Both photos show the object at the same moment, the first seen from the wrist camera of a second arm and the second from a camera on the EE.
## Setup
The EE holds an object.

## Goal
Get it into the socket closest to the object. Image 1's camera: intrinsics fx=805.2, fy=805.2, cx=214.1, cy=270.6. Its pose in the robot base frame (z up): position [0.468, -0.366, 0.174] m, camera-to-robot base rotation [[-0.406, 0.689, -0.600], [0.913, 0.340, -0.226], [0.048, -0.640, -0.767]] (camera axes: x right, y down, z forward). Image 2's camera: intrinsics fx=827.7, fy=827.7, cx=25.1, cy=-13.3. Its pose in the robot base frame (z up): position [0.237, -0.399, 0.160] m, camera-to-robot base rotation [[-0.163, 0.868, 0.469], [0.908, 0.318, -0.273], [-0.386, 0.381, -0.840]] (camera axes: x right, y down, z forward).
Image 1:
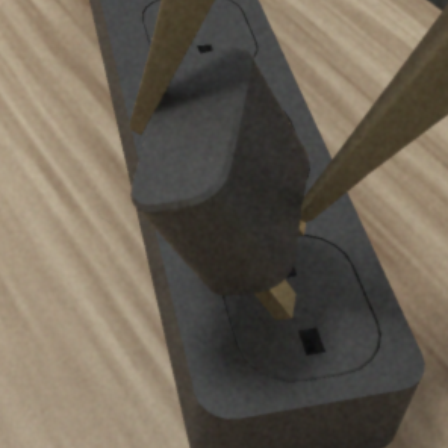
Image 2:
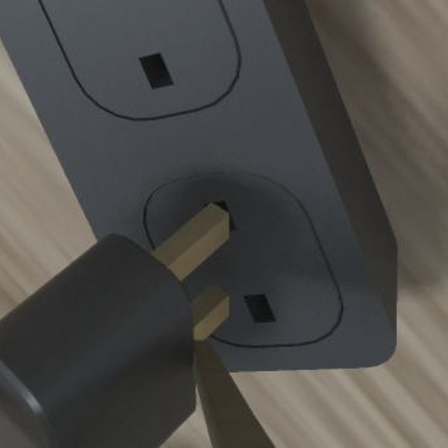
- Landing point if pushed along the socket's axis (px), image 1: [289, 283]
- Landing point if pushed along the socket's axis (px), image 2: [228, 238]
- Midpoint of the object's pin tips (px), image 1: [292, 266]
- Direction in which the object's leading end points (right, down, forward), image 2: [0.76, -0.42, 0.49]

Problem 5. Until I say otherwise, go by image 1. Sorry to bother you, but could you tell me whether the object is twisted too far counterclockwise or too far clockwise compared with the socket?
Clockwise

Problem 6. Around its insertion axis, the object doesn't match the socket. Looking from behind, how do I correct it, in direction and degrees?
Counter-clockwise by 25°
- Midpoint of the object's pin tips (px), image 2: [222, 259]

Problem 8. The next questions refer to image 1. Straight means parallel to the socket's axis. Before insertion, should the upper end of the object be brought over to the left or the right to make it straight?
right
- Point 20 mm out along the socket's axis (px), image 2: [220, 338]
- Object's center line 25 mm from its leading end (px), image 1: [247, 202]

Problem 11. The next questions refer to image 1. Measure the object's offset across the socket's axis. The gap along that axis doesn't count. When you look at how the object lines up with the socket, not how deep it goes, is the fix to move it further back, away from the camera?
No

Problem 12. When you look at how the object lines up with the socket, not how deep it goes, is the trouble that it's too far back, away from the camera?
Yes
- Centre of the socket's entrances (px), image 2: [240, 263]
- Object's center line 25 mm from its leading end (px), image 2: [129, 343]
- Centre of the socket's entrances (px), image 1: [297, 302]

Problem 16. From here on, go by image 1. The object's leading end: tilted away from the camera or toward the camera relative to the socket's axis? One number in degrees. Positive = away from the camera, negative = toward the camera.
11
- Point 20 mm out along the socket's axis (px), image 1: [309, 244]

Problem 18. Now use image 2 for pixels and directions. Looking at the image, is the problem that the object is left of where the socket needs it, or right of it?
It's left of it.
